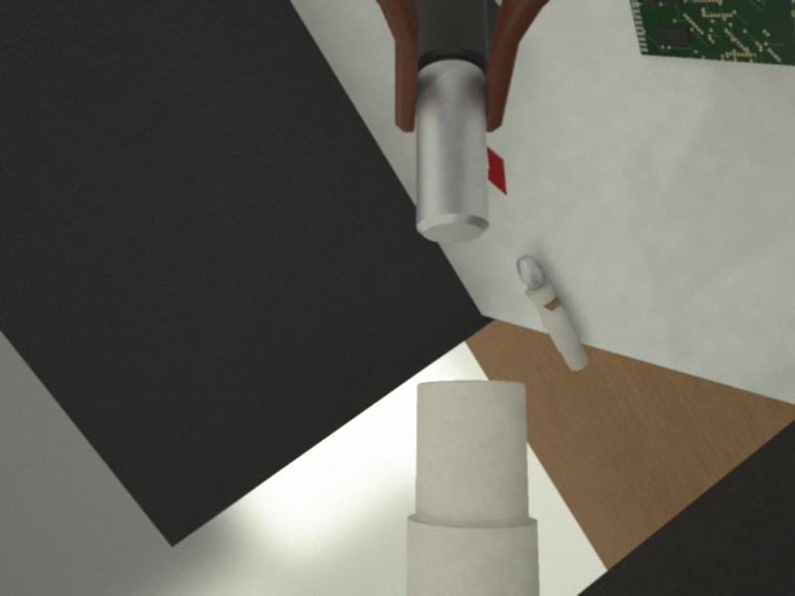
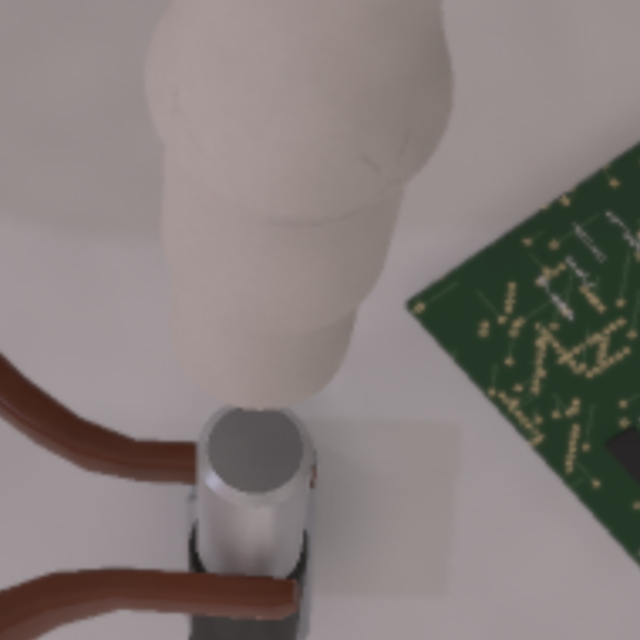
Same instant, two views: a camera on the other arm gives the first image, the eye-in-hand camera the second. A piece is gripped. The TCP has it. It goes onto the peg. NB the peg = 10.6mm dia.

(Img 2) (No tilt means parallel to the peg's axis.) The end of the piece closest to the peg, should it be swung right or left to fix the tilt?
It should be swung right.

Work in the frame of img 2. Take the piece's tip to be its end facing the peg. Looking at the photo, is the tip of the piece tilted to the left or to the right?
To the left.

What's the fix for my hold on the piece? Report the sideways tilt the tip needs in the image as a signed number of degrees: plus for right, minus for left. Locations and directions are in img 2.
2°

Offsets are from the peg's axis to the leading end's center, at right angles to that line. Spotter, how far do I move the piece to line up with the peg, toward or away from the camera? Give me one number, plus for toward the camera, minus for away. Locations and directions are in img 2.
+2 mm
